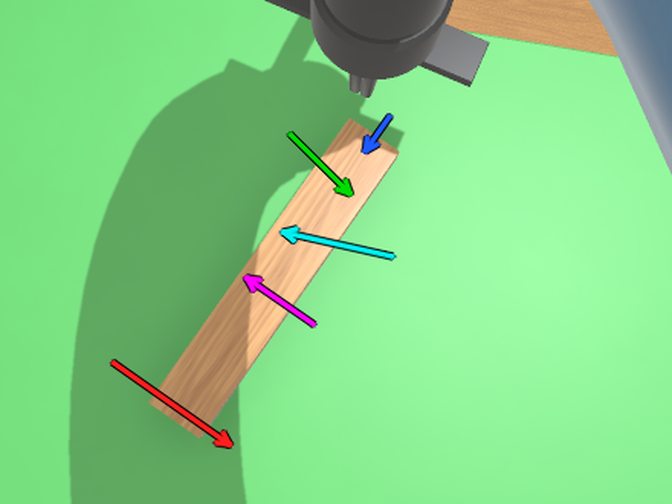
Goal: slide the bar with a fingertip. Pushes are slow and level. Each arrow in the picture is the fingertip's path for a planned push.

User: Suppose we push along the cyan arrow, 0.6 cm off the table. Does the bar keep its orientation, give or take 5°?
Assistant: No.
